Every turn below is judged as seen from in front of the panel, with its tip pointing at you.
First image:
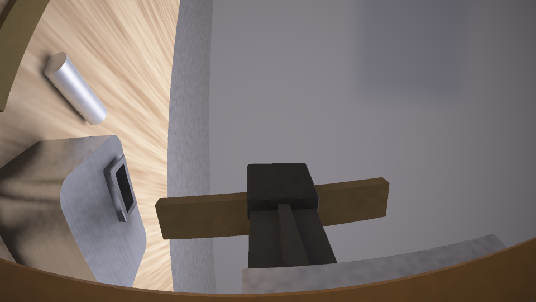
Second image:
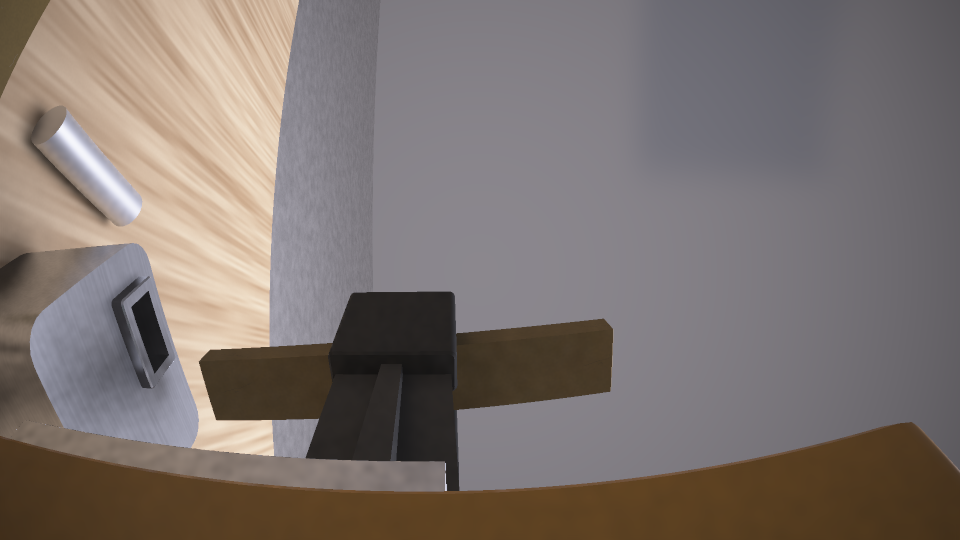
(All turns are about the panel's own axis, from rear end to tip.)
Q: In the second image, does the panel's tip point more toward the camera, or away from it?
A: away

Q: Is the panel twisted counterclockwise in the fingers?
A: yes

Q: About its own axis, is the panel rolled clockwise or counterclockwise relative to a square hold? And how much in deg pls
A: counterclockwise, 9 deg
